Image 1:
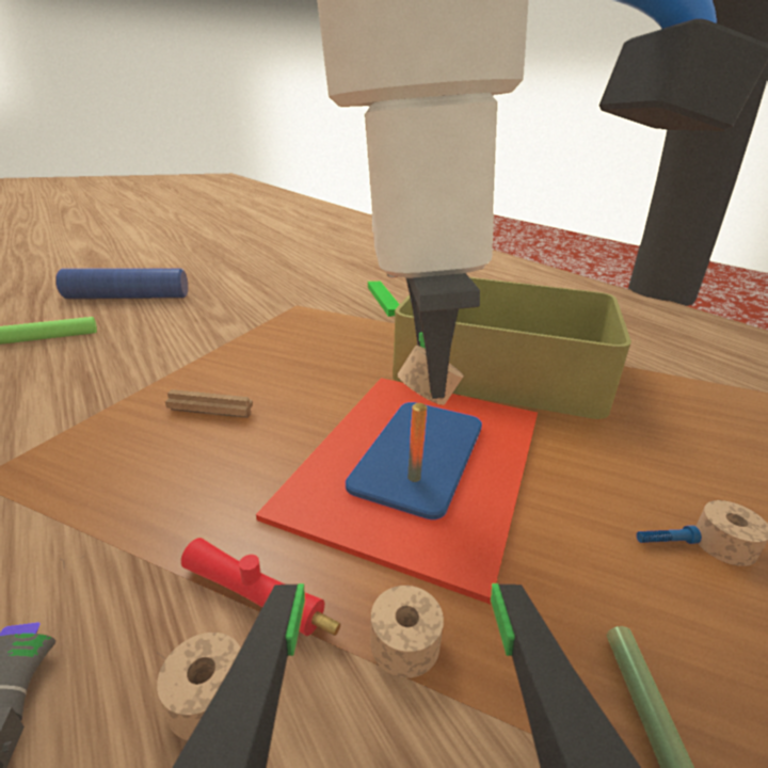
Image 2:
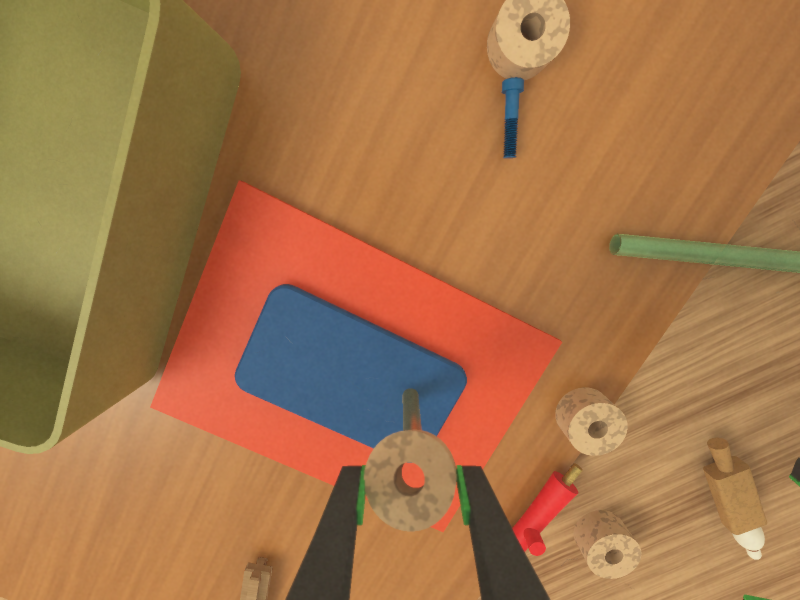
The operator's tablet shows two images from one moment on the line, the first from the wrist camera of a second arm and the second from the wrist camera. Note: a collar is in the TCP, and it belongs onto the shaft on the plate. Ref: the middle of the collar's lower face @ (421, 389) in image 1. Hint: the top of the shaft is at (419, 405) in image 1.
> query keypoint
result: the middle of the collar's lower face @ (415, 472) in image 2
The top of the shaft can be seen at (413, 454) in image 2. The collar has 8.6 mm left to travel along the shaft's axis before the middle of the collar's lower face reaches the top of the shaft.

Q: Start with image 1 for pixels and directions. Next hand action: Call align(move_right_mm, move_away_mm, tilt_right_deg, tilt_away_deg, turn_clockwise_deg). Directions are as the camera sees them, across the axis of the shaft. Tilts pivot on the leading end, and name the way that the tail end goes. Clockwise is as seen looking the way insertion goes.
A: align(0.0, 0.2, -28, -16, 0)
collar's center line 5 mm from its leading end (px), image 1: (427, 379)
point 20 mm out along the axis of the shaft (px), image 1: (423, 365)
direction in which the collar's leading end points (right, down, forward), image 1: [-0.51, 0.82, 0.24]
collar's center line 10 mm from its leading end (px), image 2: (411, 476)
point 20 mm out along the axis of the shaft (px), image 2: (416, 500)
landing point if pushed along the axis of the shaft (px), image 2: (414, 454)
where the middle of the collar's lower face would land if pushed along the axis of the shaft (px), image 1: (419, 405)

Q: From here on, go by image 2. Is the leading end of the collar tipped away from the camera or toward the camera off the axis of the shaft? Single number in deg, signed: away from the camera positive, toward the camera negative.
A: 31
